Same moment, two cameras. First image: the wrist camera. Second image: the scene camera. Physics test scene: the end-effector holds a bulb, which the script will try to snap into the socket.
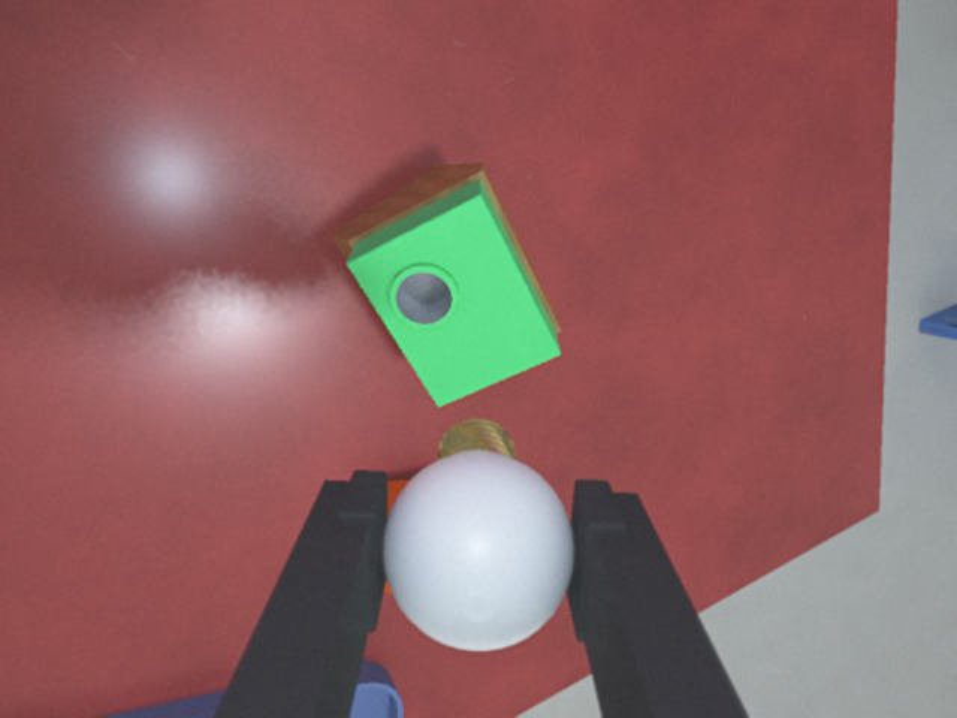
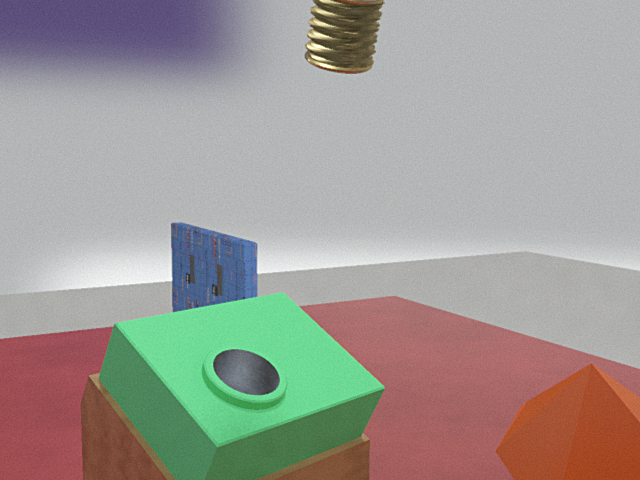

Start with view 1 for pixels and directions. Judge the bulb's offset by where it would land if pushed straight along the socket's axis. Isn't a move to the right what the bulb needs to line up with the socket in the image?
No
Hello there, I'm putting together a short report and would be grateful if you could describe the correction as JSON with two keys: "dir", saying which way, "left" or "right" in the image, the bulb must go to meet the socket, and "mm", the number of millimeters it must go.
{"dir": "left", "mm": 16.7}
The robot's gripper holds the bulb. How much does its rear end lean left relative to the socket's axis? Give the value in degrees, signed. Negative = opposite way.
1
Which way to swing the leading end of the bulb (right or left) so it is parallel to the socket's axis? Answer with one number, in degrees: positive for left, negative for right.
1
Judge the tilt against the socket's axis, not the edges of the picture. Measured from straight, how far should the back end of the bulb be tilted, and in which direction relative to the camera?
12°, away from the camera
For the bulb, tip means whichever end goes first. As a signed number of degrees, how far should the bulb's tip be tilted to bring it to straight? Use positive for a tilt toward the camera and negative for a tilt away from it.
+12°
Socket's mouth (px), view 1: x=423, y=298
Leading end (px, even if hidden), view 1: x=476, y=452
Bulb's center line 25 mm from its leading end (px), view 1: x=477, y=511
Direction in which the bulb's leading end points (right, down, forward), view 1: [0.02, -0.30, 0.95]
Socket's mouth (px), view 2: x=246, y=371
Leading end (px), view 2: x=338, y=62
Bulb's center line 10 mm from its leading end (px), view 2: x=344, y=20
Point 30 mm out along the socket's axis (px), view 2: x=283, y=278
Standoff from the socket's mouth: 81.4 mm
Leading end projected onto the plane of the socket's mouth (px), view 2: x=236, y=332
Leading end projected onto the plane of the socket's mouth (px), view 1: x=474, y=299
